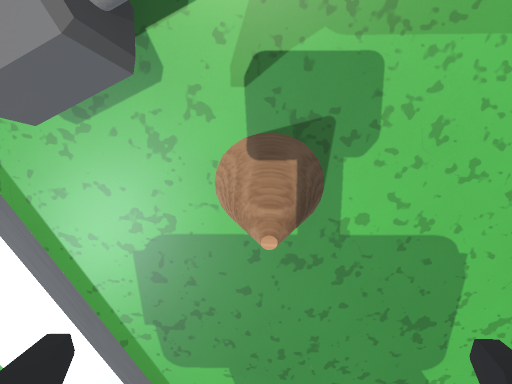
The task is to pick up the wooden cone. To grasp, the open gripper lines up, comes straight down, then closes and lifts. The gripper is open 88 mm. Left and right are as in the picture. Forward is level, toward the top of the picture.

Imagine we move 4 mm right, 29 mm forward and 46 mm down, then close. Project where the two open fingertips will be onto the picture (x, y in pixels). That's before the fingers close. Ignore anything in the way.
[133, 148] and [437, 147]

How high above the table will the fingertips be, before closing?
25 mm

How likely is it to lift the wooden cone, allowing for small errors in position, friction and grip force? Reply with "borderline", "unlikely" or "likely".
unlikely
